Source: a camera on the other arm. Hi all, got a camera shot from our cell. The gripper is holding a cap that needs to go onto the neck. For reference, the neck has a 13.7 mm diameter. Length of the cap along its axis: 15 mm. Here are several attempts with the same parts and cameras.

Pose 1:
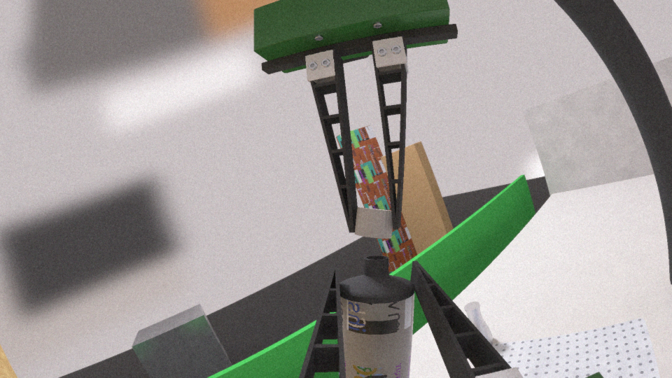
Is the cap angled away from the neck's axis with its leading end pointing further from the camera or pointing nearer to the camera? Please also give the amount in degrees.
1° nearer
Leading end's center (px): [372, 235]
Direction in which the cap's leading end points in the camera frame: [-0.11, 0.99, -0.04]

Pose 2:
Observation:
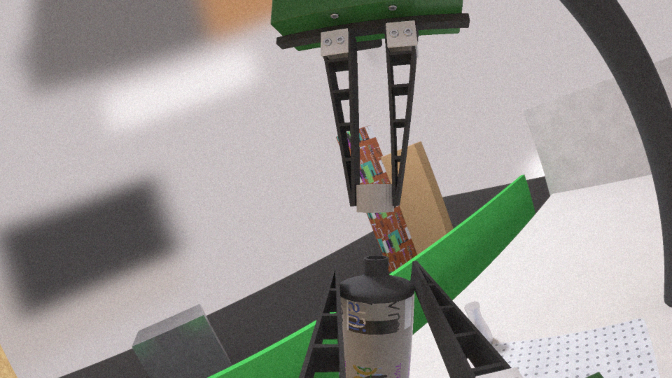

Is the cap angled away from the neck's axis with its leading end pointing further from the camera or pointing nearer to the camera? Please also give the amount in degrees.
0°
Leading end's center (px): [375, 211]
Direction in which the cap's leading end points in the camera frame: [0.01, 1.00, -0.03]

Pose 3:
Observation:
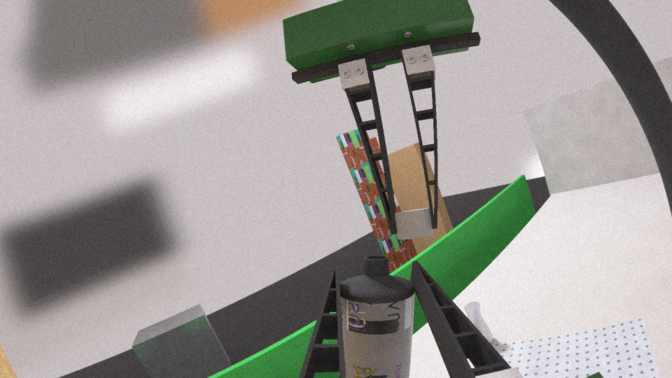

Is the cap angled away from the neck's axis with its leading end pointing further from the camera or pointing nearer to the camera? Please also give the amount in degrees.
1° nearer
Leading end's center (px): [415, 236]
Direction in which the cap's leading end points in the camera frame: [0.14, 0.99, -0.08]

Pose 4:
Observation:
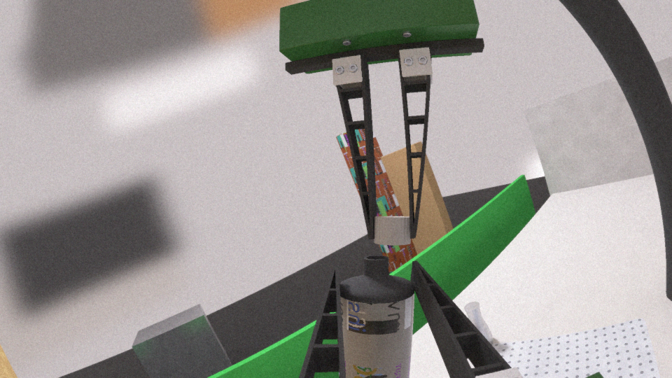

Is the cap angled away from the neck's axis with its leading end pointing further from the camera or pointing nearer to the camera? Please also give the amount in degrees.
1° nearer
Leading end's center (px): [392, 243]
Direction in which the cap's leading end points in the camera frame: [-0.02, 1.00, -0.05]

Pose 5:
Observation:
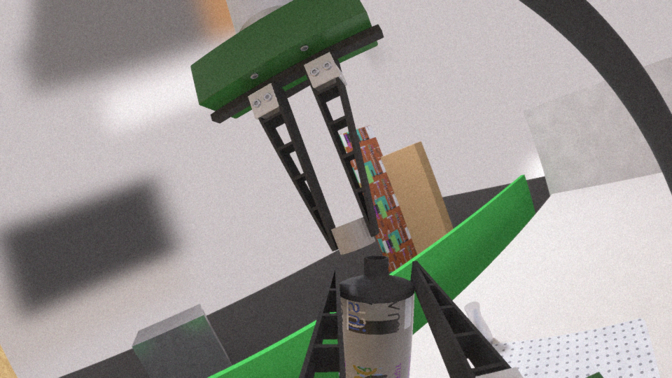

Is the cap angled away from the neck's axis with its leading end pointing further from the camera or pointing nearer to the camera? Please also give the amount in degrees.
3° nearer
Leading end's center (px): [358, 247]
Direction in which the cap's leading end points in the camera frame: [0.36, 0.93, -0.12]

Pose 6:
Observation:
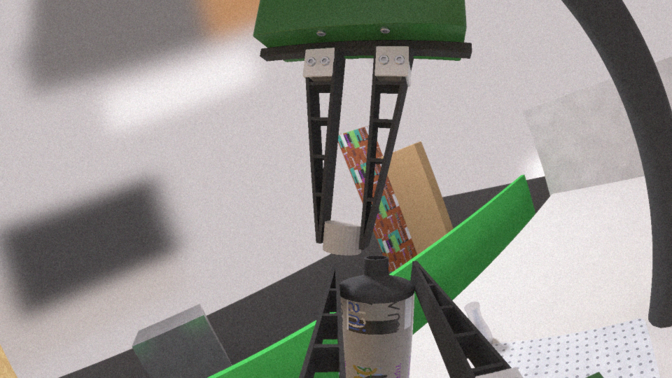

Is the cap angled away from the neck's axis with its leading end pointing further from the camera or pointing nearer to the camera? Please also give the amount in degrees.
3° further
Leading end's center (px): [341, 250]
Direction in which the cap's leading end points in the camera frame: [-0.09, 1.00, 0.02]

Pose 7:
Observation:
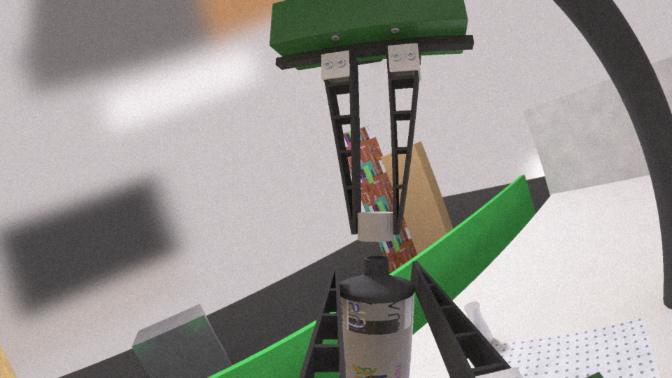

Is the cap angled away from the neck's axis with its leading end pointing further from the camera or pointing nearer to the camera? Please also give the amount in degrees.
0°
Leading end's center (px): [376, 239]
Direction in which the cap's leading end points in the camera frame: [0.01, 1.00, -0.03]

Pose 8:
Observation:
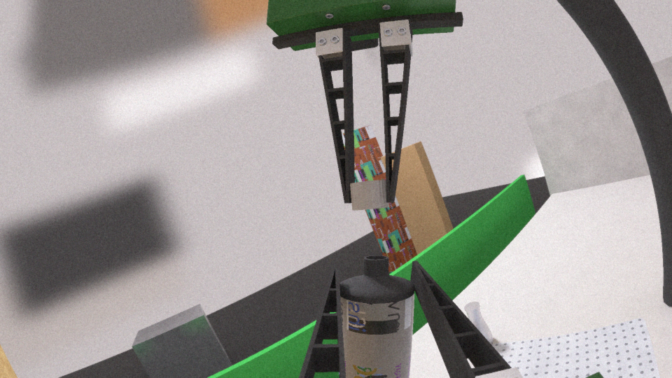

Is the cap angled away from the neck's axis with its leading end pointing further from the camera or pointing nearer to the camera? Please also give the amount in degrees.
1° nearer
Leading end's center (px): [370, 208]
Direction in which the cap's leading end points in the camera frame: [0.09, 0.99, -0.05]
